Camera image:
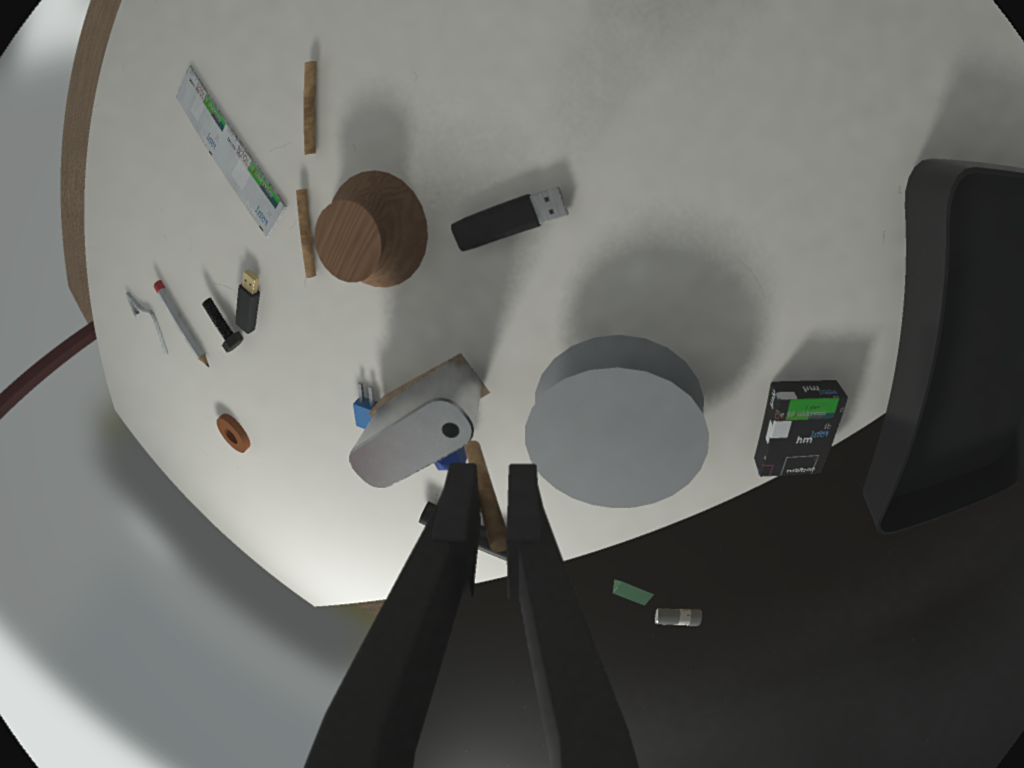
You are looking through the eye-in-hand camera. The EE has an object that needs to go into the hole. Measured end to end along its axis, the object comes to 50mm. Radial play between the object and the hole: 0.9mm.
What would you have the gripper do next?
Swing the object's tail end 15° left, pivoting on its leading end. Move the object 10 mm left and 5 mm away from the camera. Then slide it straight in.
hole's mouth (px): (450,430)
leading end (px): (472,446)
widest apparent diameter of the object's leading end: 16 px
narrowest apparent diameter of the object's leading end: 13 px
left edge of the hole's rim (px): (441,428)
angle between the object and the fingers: 15°
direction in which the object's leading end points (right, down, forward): [-0.26, -0.45, 0.86]
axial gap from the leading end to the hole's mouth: 16 mm
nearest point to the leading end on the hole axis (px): (444,451)
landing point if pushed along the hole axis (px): (476,425)
